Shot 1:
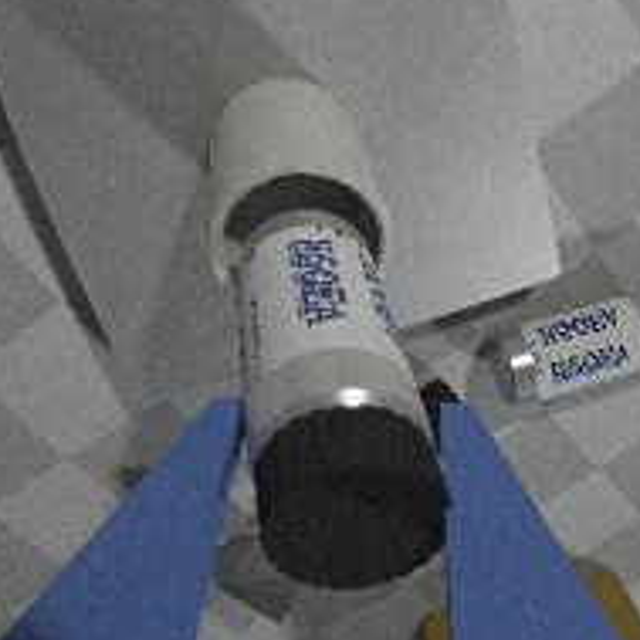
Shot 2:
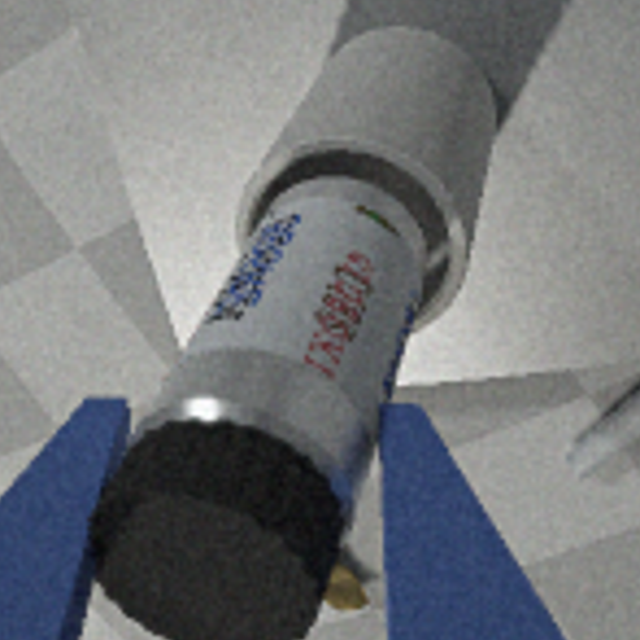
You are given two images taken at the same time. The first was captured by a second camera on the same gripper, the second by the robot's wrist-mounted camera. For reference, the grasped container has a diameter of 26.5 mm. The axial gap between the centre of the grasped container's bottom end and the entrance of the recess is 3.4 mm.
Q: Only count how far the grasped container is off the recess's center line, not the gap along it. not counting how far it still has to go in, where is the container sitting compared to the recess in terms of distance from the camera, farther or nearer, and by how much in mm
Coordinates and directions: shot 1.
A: farther, 1.7 mm

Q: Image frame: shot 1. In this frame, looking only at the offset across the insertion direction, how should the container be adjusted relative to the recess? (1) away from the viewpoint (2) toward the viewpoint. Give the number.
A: 2

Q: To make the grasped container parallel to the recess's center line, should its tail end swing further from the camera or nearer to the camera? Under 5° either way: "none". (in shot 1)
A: none

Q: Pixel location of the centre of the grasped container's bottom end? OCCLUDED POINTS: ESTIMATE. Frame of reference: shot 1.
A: [303, 264]

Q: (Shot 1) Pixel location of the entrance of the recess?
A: [301, 249]

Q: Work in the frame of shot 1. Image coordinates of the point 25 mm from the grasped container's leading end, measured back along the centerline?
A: [317, 337]

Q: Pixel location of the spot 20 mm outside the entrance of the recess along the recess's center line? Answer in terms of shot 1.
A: [311, 302]

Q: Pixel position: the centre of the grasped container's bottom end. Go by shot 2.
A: [344, 248]

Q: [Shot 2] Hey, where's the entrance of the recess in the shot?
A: [348, 246]

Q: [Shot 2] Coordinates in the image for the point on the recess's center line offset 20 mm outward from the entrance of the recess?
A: [319, 315]

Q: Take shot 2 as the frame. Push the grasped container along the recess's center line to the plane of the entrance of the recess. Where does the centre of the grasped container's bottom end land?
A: [349, 237]

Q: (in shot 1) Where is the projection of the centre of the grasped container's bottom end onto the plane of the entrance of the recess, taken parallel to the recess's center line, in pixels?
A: [301, 256]

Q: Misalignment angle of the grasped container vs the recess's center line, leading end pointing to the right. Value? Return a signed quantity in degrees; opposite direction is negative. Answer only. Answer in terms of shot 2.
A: 0.0
